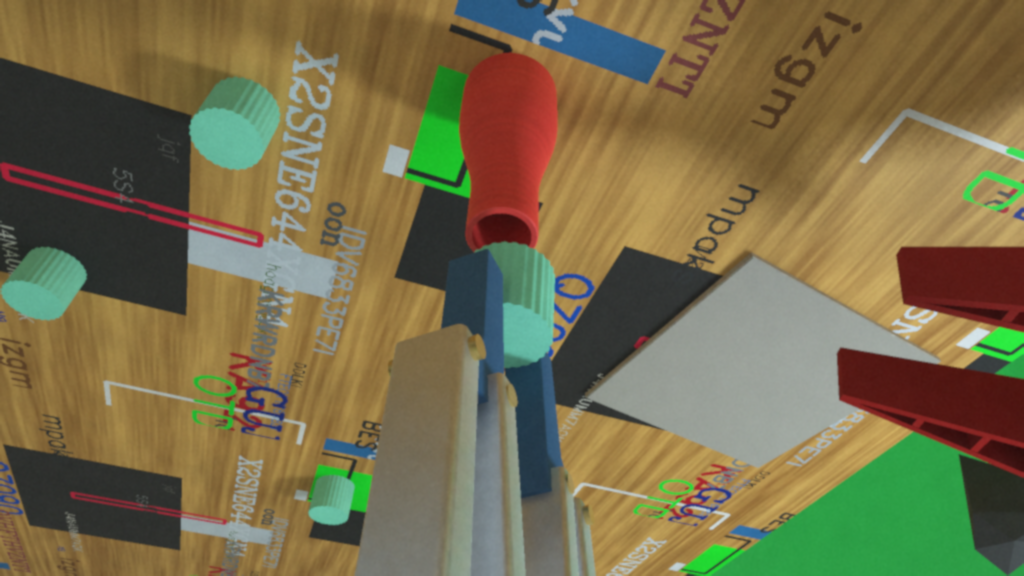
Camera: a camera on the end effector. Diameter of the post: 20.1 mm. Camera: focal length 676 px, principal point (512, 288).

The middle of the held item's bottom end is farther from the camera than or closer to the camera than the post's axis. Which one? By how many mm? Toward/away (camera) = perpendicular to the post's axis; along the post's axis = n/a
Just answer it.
Farther, 4 mm

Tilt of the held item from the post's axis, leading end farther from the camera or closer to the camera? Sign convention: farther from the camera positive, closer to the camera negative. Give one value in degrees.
-1

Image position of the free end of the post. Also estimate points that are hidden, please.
(501, 236)

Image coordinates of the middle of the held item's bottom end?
(508, 276)

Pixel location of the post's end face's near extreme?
(503, 209)

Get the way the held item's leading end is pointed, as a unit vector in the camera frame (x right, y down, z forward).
[0.07, -0.71, 0.70]

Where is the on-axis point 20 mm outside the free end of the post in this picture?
(498, 287)

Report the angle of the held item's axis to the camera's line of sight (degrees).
44 degrees

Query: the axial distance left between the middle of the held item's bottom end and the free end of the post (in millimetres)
11 mm

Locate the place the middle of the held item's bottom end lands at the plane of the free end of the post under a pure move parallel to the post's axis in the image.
(510, 248)

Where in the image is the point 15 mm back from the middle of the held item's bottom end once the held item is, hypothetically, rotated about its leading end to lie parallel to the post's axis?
(506, 317)
